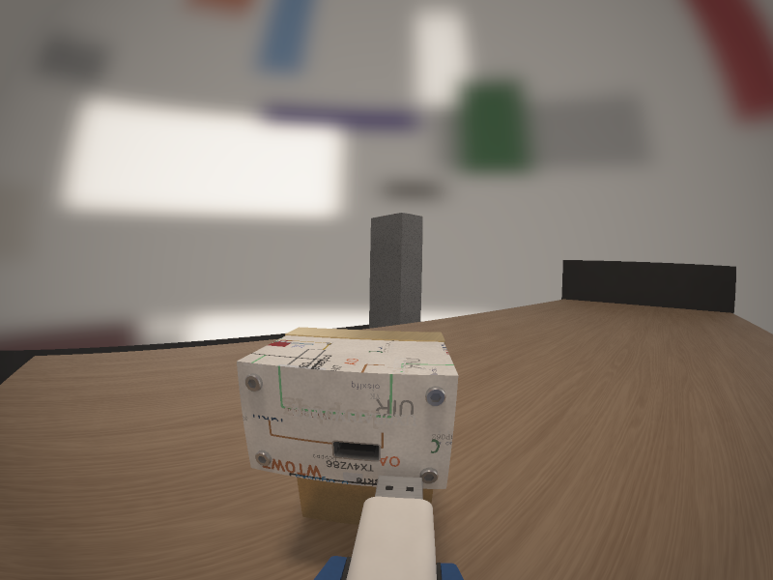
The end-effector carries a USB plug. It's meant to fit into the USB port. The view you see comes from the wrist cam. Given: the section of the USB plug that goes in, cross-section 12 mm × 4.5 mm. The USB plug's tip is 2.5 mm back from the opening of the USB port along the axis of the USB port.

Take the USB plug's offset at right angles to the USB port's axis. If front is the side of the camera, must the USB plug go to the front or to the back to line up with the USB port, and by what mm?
To the front, 6 mm.
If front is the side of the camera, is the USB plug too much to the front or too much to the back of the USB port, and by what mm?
Too much to the back, 6 mm.
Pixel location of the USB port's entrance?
(356, 451)
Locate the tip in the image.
(400, 482)
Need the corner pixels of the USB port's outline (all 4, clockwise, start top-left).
(333, 441), (379, 445), (379, 460), (334, 456)
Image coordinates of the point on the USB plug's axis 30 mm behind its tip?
(393, 565)
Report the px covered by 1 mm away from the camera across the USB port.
2.9
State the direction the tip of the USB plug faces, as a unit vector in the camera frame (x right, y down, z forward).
[0.08, -0.06, 1.00]
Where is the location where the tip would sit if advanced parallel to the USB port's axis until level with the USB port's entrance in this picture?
(400, 477)
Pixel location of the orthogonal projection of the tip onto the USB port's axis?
(354, 456)
